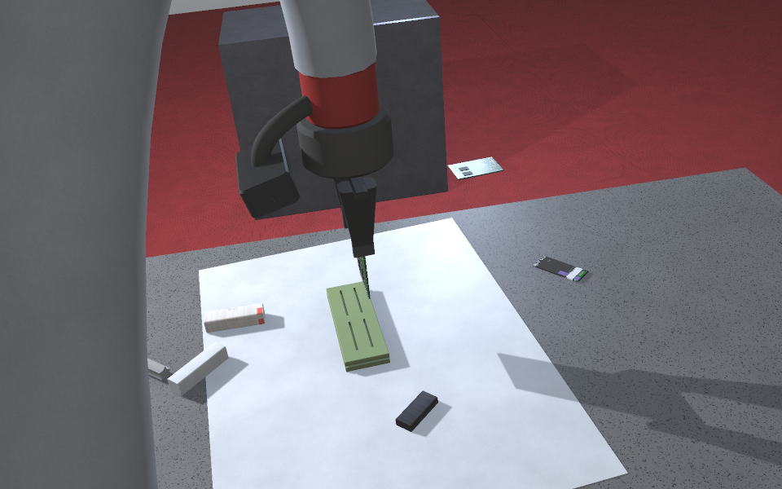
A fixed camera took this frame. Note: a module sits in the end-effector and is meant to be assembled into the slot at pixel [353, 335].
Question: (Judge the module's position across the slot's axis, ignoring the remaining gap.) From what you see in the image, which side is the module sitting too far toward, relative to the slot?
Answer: The right
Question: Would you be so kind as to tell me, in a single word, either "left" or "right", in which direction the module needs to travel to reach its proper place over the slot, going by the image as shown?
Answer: left
